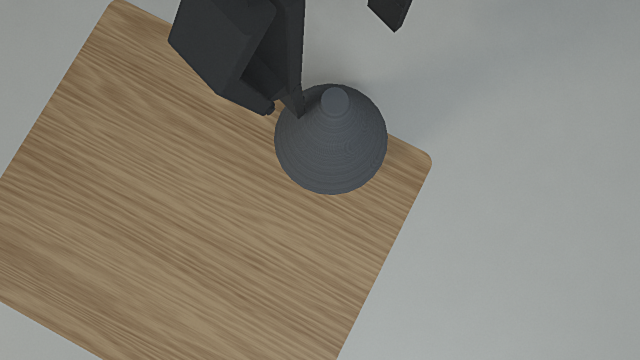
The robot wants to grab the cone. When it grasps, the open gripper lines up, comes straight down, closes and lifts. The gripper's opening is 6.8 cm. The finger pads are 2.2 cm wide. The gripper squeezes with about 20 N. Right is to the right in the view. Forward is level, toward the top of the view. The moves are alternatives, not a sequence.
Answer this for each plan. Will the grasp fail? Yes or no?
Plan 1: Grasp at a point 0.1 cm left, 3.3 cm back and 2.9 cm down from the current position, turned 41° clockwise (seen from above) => No
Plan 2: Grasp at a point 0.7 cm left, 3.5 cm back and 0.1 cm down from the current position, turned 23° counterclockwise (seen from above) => No
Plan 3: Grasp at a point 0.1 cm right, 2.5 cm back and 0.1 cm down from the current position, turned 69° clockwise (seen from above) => No
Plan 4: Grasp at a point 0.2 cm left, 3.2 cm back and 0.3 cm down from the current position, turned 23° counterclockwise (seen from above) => No
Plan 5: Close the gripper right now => Yes
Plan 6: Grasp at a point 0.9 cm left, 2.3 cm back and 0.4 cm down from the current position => No
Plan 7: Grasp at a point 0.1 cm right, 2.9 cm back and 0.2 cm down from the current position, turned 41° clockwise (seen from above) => No
